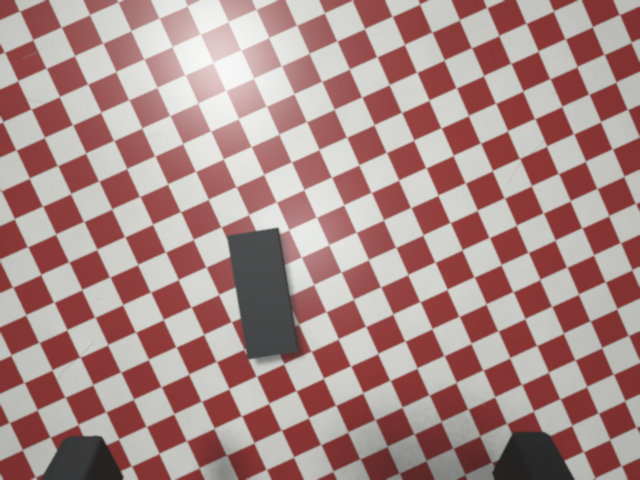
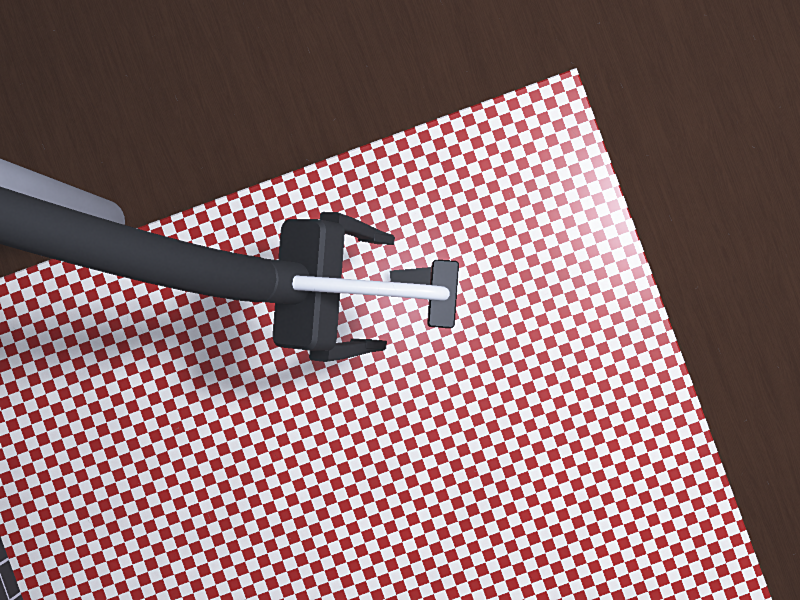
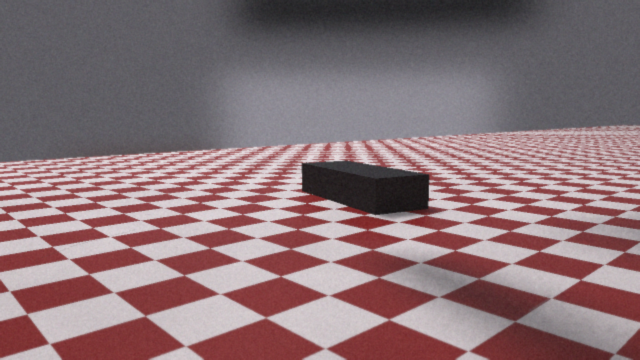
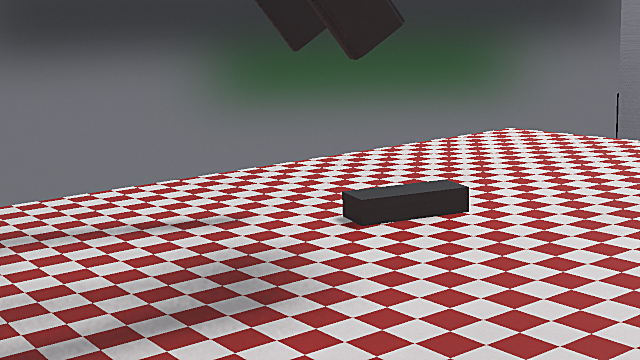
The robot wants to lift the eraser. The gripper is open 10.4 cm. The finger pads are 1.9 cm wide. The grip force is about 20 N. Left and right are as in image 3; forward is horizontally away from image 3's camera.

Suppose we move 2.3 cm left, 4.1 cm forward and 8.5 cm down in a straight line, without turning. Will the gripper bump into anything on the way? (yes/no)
yes
